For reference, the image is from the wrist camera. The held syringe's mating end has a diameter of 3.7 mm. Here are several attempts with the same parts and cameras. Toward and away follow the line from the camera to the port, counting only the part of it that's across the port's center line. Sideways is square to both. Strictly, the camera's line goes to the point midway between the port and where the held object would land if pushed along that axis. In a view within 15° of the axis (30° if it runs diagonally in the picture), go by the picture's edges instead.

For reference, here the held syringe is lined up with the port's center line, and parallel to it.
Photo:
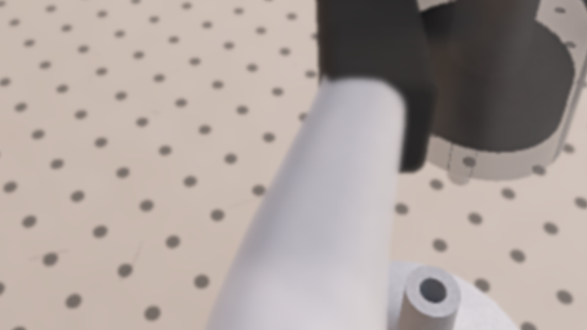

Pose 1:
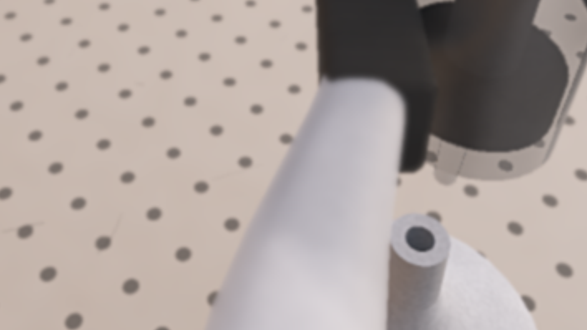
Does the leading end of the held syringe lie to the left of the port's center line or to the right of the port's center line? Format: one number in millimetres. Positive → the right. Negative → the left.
+1.6
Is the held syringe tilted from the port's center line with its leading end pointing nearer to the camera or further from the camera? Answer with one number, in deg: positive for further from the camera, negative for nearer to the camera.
-1
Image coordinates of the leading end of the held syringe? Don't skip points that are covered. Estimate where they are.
[444, 176]
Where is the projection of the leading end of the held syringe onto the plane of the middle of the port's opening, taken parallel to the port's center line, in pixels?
[434, 226]

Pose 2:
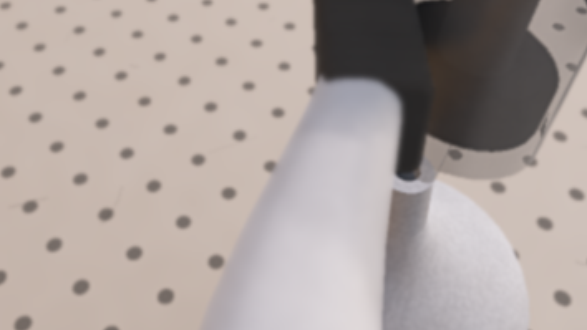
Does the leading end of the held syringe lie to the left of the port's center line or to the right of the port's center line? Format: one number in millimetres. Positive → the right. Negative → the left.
+2.4
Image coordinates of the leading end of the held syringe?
[424, 174]
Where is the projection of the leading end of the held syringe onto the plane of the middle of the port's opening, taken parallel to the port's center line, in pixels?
[415, 225]

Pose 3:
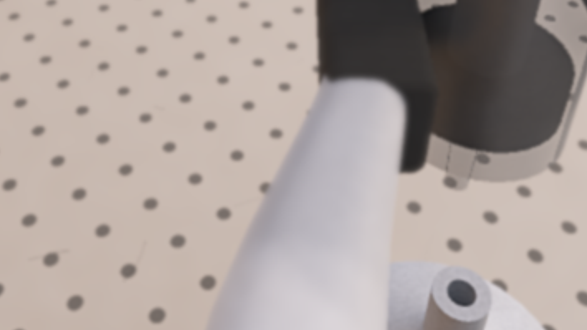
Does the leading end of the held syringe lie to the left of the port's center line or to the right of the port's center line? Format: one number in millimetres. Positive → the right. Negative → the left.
-4.0
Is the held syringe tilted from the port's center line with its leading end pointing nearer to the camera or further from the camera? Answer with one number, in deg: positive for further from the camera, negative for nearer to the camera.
-2
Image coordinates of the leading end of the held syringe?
[456, 182]
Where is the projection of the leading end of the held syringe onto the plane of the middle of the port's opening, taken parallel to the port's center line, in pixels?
[436, 269]

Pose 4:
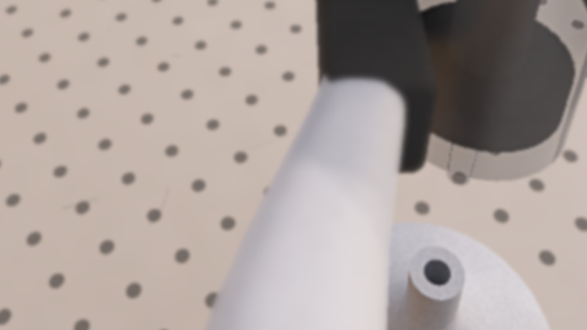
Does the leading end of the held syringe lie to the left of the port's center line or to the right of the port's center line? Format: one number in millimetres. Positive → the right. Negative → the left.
+0.4
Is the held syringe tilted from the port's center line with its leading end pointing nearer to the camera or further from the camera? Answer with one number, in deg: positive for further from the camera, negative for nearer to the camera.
-9
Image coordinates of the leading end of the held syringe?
[458, 176]
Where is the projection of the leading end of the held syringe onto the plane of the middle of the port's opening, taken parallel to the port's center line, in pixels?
[441, 265]
